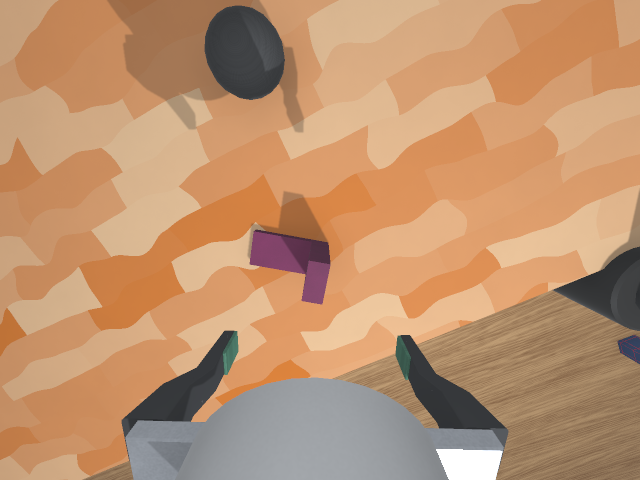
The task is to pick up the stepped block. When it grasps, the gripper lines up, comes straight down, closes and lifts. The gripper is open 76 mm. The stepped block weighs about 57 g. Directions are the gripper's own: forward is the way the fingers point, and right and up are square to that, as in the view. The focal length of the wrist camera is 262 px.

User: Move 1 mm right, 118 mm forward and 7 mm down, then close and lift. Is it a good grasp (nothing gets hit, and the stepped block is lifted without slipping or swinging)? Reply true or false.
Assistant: true

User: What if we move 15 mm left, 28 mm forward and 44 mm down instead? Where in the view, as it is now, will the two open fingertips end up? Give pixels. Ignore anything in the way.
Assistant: [231, 373] and [352, 376]

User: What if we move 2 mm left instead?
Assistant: [234, 340] and [392, 344]

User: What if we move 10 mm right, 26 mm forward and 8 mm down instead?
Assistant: [269, 325] and [399, 328]

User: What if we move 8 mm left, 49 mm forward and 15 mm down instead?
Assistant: [249, 314] and [361, 317]

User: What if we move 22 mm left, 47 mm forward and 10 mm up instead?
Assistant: [225, 281] and [343, 284]

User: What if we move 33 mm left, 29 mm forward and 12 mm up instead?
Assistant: [195, 289] and [327, 293]

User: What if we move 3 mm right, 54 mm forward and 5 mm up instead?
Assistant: [267, 284] and [379, 287]

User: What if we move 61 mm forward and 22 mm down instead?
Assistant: [265, 315] and [370, 318]
